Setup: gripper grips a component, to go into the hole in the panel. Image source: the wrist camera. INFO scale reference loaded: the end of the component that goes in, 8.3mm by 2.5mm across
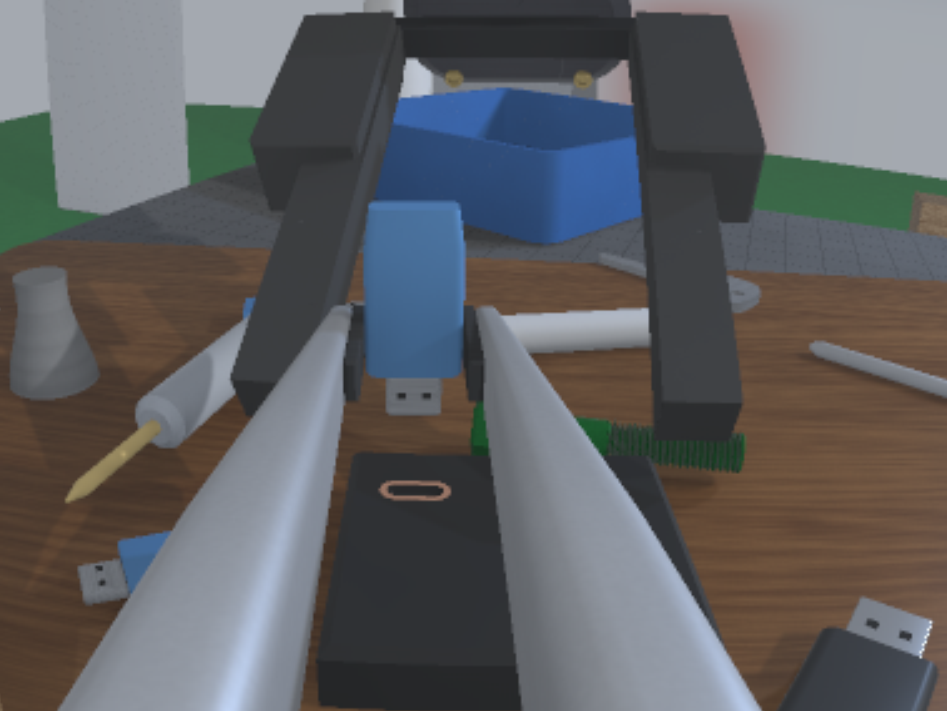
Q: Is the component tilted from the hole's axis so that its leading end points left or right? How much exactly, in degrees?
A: Right, 1°
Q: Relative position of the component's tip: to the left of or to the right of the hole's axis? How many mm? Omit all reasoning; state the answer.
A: Left, 0.5 mm
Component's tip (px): (413, 412)
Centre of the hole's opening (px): (415, 490)
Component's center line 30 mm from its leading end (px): (414, 219)
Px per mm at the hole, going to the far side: 3.5
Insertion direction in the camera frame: [0.00, 0.95, 0.33]
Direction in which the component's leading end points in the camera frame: [0.01, 0.95, 0.31]
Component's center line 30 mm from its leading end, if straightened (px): (416, 219)
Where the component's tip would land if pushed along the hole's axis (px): (412, 488)
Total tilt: 1°
